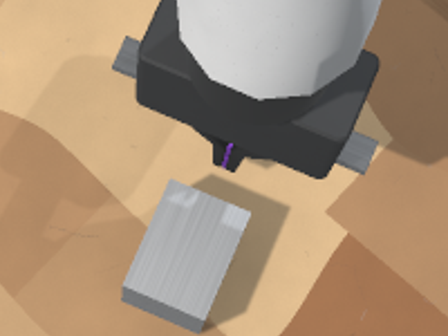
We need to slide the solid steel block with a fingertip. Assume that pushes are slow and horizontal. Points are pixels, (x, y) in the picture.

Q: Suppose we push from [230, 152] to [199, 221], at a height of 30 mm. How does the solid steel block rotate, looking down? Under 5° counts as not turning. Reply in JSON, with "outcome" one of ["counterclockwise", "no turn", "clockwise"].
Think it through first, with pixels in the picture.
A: In the picture, it goes mostly down.
The center of mass is at [184, 257]. Projected to the push's height, it's at [186, 251].
The push's line passes through the center of mass.
Pushing down, through the center of mass, slides it with almost no turn.
Answer: {"outcome": "no turn"}
